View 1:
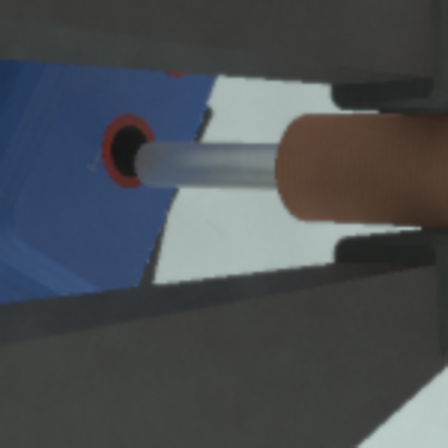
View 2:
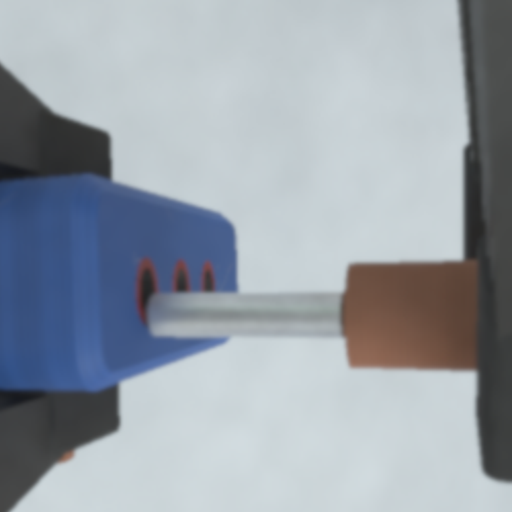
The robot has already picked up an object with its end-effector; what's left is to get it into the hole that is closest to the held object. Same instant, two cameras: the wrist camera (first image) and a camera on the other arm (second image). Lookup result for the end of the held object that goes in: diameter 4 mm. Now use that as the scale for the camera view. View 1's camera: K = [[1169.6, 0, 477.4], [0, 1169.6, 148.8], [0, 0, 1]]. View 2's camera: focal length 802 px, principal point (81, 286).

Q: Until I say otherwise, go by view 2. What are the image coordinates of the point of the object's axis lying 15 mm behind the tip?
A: (314, 315)
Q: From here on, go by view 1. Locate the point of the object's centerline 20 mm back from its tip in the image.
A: (329, 168)
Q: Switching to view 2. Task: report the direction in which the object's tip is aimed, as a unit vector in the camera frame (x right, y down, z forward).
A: [-0.91, 0.01, 0.42]
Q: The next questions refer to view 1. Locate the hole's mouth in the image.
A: (129, 151)
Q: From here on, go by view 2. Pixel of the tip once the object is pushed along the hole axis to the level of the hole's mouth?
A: (147, 314)
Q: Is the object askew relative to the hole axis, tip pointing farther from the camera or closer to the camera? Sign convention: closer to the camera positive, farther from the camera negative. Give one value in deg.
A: -2
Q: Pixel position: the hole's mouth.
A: (147, 292)
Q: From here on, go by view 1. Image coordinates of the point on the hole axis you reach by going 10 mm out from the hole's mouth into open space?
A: (217, 147)
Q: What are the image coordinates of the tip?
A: (146, 163)
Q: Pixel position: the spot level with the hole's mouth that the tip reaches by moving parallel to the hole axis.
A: (144, 164)
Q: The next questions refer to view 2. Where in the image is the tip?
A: (149, 314)
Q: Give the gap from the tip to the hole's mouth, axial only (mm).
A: 0.2
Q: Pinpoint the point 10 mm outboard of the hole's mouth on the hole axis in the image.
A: (254, 289)
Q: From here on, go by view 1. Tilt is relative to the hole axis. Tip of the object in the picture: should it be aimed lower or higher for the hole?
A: lower
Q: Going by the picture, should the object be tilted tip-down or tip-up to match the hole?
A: tip-down
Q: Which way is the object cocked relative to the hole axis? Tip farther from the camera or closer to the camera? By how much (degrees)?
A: 0°
